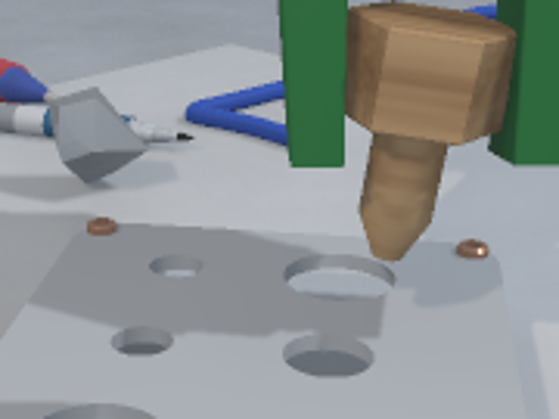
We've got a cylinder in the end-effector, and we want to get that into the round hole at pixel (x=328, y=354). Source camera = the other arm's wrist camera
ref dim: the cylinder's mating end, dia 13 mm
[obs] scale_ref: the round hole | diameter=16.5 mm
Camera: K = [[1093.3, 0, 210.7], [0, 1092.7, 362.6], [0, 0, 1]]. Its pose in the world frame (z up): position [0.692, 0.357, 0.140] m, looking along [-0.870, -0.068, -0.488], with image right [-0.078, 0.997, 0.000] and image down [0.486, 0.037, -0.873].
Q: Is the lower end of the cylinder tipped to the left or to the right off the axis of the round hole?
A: Left
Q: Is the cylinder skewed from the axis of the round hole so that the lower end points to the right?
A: No
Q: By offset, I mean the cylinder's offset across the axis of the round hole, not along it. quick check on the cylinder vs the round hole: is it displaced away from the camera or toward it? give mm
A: away from the camera, 10.7 mm
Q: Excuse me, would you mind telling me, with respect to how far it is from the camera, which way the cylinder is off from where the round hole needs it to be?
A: Too far from the camera
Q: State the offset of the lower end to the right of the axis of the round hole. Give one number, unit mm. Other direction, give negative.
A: +9.1
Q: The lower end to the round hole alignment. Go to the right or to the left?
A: Left
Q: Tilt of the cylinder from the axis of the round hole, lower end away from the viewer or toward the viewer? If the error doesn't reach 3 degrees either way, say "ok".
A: ok
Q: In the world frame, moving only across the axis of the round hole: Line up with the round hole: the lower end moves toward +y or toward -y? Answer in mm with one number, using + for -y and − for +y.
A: +9.8
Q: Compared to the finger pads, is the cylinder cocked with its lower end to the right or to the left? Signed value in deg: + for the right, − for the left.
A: -8
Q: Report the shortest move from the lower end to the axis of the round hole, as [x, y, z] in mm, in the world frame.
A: [10.0, -9.8, 0.0]
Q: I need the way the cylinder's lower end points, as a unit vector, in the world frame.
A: [0.02, -0.11, -0.99]
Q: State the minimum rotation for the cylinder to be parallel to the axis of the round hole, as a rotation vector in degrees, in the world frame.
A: [6, 1, 0]
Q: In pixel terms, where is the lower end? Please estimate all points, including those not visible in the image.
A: [386, 255]
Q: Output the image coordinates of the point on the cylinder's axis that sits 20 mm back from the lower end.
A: [408, 148]
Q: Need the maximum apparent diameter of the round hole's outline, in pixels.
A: 92
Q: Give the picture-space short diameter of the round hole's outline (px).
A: 44
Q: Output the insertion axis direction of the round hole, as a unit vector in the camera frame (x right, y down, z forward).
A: [0.00, 0.87, 0.49]
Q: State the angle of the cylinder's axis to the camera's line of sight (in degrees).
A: 68
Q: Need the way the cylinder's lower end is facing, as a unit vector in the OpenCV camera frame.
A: [-0.11, 0.87, 0.48]
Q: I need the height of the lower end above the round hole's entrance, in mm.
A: 15.4
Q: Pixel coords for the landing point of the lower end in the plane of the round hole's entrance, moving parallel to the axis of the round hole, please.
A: [380, 331]
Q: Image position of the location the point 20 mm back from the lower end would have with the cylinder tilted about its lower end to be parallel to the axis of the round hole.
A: [395, 147]
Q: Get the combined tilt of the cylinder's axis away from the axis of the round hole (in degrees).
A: 7
